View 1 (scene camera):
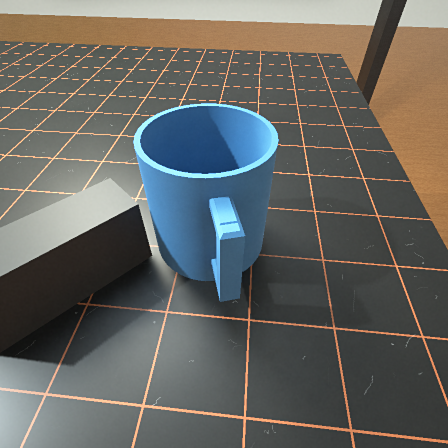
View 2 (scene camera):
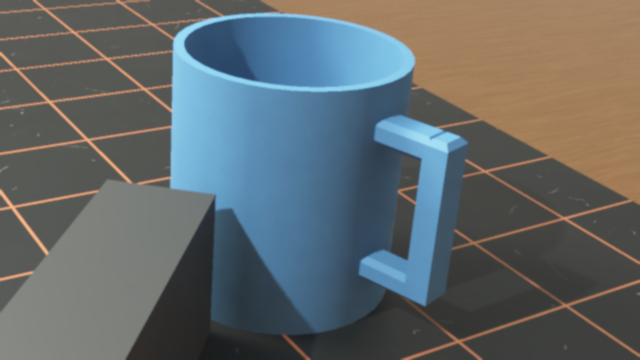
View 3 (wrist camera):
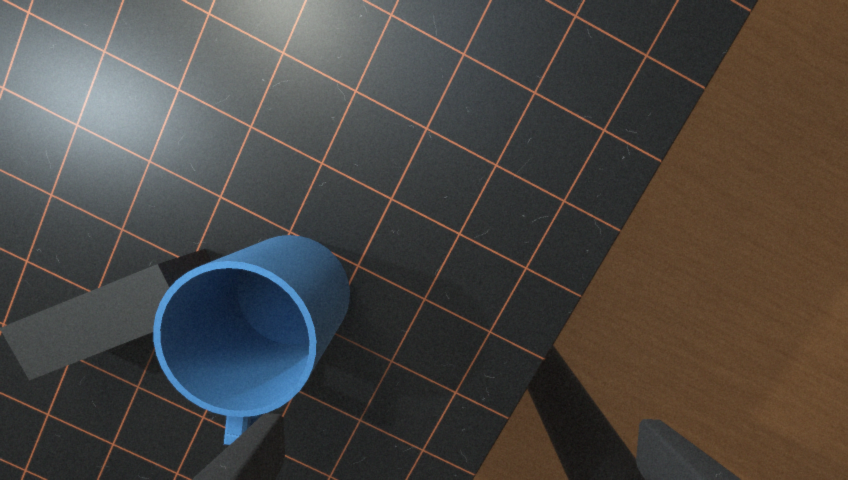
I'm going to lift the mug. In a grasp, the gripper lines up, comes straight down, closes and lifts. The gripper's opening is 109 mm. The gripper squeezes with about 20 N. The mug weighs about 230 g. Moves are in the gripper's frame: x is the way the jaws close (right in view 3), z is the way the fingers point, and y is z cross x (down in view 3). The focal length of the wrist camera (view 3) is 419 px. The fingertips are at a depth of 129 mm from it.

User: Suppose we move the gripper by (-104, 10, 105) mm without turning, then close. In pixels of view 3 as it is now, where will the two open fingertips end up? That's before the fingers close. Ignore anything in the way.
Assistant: (165, 336) and (358, 338)

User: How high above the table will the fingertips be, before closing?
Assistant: 67 mm

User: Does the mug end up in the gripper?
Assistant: Yes.

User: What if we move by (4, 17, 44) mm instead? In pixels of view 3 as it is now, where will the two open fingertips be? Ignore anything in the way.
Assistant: (332, 409) and (592, 412)

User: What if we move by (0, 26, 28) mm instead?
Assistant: (312, 453) and (595, 458)
